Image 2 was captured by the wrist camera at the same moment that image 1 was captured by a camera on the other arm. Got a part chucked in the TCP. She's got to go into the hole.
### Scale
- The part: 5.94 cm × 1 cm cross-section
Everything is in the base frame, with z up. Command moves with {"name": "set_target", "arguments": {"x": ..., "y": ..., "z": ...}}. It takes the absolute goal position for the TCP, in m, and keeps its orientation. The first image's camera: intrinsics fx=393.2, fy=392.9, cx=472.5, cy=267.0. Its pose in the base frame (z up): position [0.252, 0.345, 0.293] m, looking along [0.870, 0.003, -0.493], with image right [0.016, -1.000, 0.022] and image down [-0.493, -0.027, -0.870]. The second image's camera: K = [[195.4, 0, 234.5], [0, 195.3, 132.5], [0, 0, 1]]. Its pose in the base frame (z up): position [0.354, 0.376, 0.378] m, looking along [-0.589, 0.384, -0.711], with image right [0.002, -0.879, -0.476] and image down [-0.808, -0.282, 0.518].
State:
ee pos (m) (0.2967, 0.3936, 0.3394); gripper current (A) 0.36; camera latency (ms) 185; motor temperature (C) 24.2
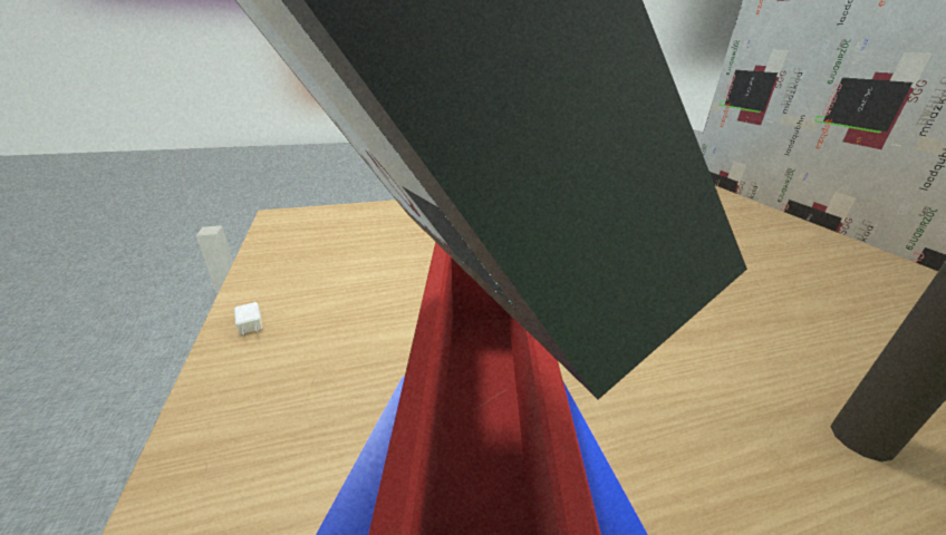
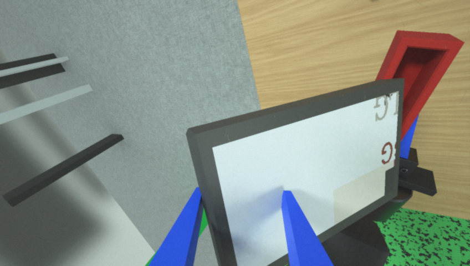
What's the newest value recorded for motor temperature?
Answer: 24.2 C

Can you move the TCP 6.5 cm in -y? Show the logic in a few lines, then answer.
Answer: Now at (0.2967, 0.3936, 0.3394)
Move by (0.0000, -0.0650, 0.0000)
x: 0.2967 + 0.0000 = 0.2967
y: 0.3936 - 0.0650 = 0.3286
z: 0.3394 + 0.0000 = 0.3394
Answer: {"name": "set_target", "arguments": {"x": 0.2967, "y": 0.3286, "z": 0.3394}}
